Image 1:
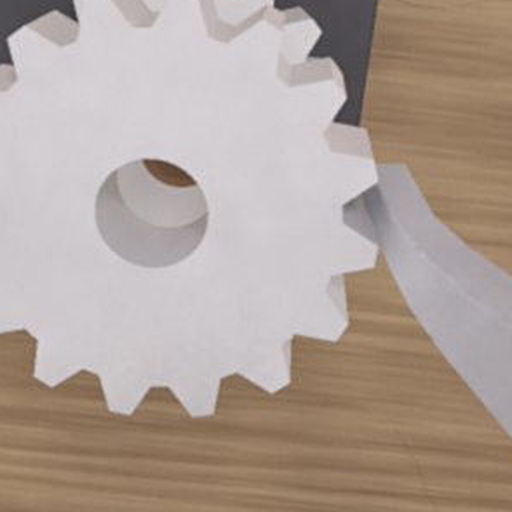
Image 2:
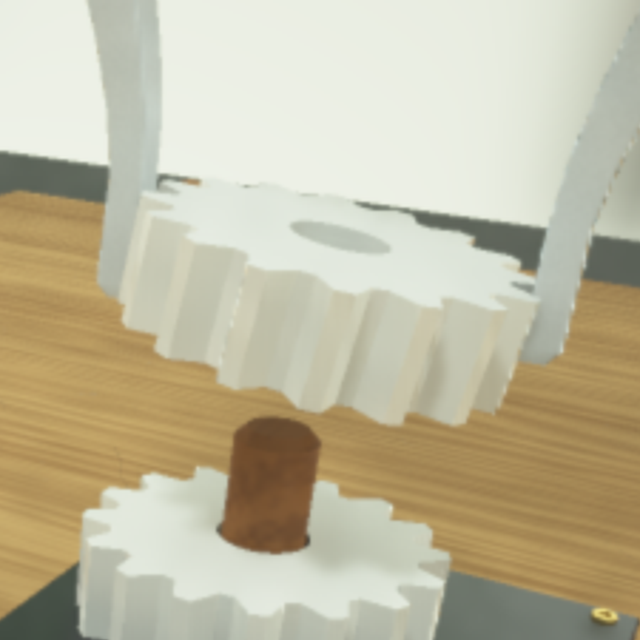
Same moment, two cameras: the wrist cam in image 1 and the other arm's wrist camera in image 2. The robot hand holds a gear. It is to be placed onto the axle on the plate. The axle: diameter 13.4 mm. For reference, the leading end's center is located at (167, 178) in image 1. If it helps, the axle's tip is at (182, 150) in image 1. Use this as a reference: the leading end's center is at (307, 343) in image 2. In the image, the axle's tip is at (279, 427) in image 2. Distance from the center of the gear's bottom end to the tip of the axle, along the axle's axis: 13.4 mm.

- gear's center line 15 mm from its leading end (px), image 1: (152, 211)
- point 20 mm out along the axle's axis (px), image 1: (184, 188)
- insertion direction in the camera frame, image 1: [0.00, -0.22, 0.98]
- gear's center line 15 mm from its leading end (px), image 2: (337, 244)
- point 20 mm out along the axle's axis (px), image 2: (298, 298)
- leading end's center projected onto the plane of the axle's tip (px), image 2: (294, 429)
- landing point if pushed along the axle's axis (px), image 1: (167, 153)
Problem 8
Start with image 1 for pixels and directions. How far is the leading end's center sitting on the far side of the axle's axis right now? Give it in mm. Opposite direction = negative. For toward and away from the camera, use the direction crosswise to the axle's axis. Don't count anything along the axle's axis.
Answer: 0
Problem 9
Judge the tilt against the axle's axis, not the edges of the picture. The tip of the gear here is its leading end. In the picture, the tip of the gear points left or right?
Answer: right
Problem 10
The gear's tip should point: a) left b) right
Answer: a
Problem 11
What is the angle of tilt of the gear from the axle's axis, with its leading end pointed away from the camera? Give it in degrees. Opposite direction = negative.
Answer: 0.8
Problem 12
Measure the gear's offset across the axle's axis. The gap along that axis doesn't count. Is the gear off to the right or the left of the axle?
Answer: It's off to the left.
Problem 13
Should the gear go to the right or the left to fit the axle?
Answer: It should go to the right.
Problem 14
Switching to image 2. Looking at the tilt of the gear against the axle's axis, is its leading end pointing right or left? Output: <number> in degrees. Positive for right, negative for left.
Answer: -7.8
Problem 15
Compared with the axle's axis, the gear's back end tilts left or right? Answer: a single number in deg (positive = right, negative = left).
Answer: 7.8
